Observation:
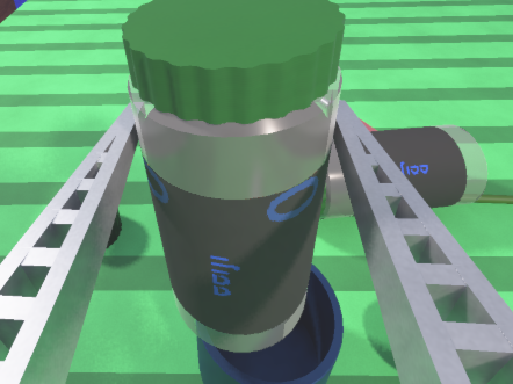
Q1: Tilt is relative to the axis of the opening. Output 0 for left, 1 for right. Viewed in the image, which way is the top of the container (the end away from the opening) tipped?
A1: 0
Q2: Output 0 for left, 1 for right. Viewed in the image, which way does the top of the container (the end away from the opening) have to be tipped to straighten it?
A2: 1
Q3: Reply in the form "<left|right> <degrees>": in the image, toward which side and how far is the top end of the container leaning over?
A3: left 3
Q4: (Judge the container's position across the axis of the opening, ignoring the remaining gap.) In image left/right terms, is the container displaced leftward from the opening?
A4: Yes
